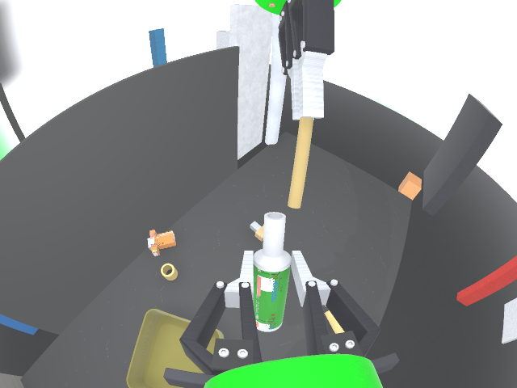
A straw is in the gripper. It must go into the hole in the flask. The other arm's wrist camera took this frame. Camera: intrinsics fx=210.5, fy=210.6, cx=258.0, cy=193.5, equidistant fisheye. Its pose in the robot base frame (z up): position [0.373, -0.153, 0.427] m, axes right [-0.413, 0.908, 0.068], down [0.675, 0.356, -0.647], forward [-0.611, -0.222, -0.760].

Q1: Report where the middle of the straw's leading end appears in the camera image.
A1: [294, 206]

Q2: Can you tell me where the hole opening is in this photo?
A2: [275, 215]

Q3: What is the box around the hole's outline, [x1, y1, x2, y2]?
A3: [267, 213, 282, 218]

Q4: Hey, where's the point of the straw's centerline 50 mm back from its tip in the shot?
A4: [304, 137]

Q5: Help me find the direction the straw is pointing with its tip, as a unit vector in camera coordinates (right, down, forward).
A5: [-0.11, 0.96, 0.26]

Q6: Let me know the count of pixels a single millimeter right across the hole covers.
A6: 1.4

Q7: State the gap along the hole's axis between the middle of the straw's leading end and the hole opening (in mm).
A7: 6.9 mm

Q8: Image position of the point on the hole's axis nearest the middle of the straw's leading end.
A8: [275, 206]

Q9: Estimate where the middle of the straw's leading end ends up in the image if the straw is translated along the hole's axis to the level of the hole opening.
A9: [293, 215]

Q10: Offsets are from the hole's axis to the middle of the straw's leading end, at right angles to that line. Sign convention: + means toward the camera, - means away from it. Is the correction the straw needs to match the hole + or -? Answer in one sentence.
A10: The correction is +.

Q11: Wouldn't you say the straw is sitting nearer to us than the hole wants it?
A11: No

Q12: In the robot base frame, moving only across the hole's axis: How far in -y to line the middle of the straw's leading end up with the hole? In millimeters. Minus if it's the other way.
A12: +11.9

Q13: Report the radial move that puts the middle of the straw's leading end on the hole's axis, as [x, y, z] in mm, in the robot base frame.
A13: [7.3, -11.9, 0.7]

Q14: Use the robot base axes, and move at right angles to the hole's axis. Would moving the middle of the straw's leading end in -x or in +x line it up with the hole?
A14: +x

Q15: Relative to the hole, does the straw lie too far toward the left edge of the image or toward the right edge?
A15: It lies too far toward the right edge.

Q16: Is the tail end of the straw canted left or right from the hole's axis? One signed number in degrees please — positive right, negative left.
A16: +5

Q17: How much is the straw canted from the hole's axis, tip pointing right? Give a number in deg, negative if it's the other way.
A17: -5

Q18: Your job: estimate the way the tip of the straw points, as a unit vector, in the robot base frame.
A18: [0.53, 0.18, -0.83]
